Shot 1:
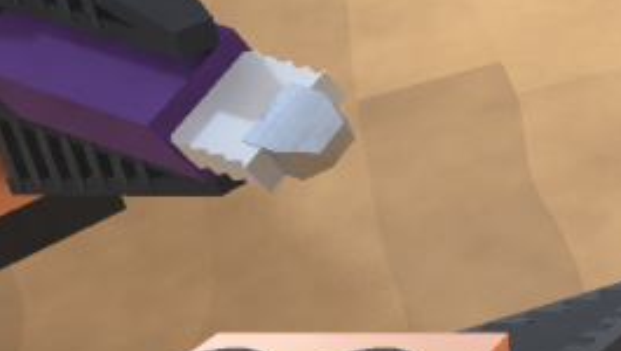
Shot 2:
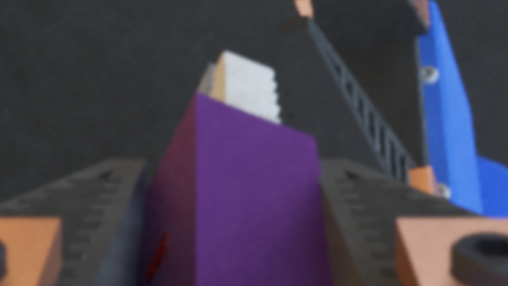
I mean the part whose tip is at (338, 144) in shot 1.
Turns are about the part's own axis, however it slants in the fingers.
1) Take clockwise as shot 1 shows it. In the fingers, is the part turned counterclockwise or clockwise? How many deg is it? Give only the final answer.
Counterclockwise, 24.3°

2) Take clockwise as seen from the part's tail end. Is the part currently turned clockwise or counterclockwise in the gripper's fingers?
Clockwise

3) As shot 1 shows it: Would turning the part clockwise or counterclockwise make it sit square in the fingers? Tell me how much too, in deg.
Clockwise, 24.3°
